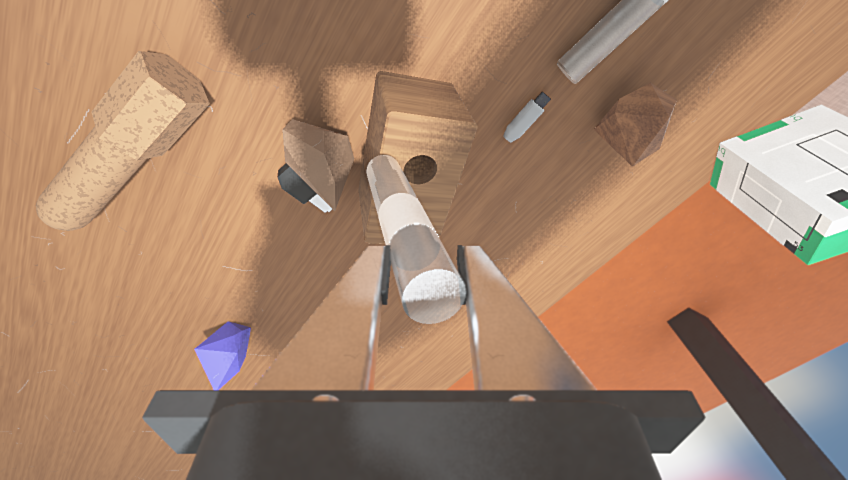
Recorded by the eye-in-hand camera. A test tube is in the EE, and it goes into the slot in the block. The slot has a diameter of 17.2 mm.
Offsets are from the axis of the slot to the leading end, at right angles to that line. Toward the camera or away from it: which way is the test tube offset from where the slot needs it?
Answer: Toward
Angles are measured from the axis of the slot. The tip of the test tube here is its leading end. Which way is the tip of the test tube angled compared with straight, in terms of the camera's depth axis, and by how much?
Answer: Away from the camera, 15°
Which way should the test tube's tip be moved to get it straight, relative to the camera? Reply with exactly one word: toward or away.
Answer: toward
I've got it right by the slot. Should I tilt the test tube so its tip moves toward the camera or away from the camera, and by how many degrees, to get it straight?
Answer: Tip toward the camera, 15°
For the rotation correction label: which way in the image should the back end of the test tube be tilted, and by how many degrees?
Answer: Left, 5°
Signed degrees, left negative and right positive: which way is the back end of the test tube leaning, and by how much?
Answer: +5°
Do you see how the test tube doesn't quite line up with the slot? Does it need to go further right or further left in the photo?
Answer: It needs to go further right.
